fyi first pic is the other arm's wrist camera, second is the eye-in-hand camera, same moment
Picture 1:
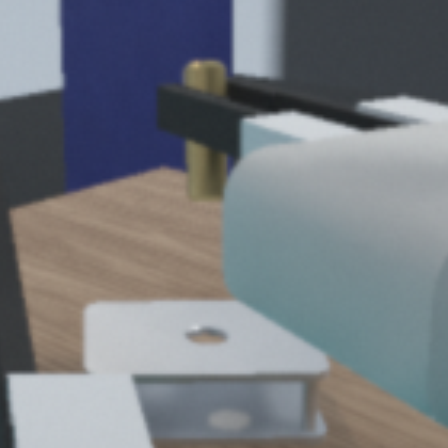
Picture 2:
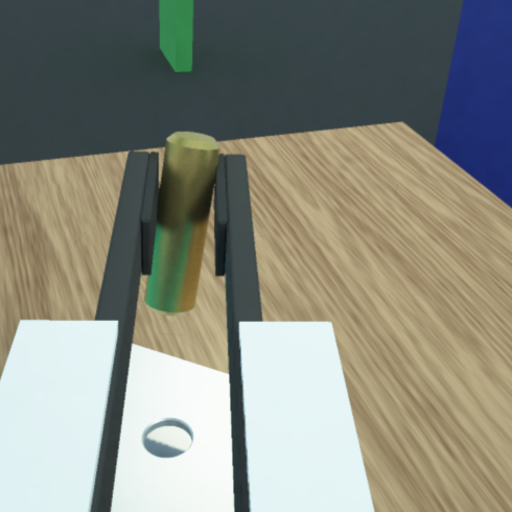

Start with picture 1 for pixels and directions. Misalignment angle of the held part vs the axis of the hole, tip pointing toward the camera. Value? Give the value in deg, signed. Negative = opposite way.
16
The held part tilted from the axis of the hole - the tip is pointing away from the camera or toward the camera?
Toward
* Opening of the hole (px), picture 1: (207, 335)
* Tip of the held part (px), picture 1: (207, 201)
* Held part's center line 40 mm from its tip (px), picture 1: (204, 74)
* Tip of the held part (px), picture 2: (168, 307)
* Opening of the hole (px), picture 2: (167, 437)
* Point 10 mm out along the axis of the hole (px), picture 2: (168, 411)
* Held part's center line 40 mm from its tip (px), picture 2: (192, 150)
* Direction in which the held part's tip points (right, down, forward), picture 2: [-0.17, 0.96, 0.23]
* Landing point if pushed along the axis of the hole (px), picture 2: (167, 437)
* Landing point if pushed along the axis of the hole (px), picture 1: (207, 335)
